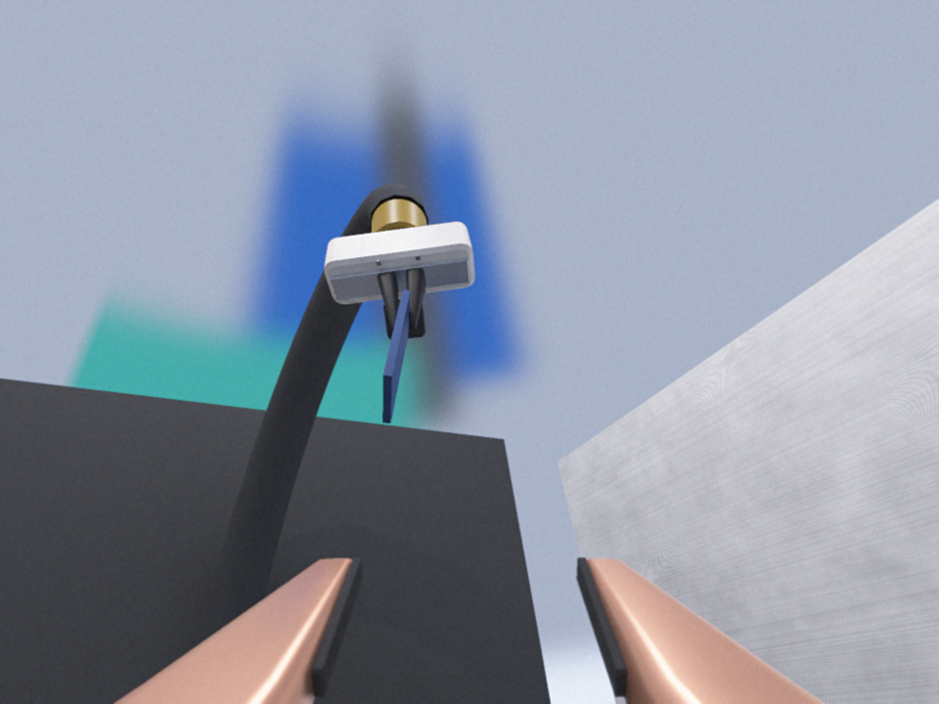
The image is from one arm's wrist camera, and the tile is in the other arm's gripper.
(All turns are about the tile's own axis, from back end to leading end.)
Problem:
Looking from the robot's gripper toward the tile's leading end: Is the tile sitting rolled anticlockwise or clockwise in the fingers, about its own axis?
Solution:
anticlockwise

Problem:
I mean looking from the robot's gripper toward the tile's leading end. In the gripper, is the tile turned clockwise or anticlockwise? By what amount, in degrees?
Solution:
anticlockwise, 12 degrees
